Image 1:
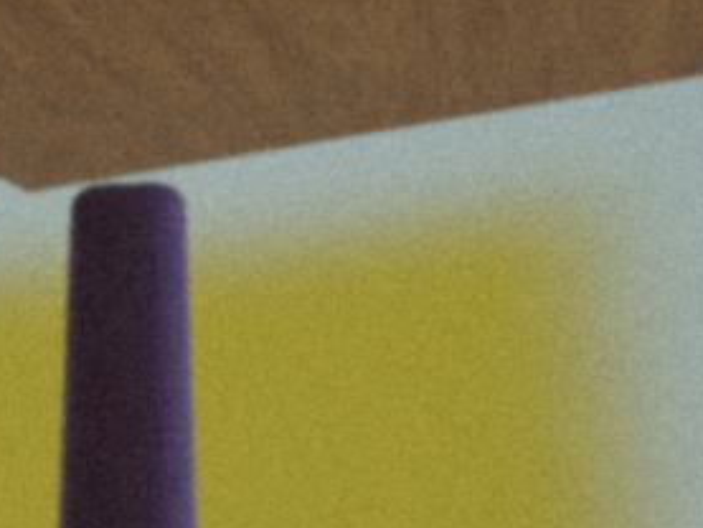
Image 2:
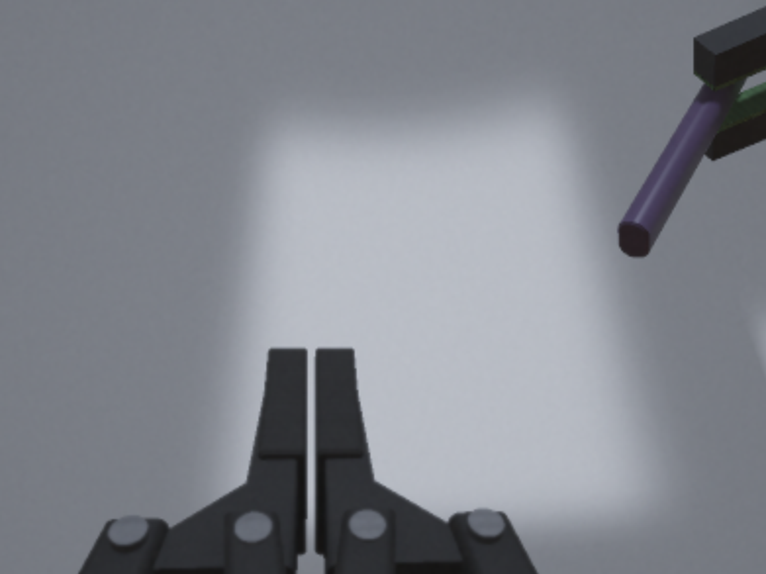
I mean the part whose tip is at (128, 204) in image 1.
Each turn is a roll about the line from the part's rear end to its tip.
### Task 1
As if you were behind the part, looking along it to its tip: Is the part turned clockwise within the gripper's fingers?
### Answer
no
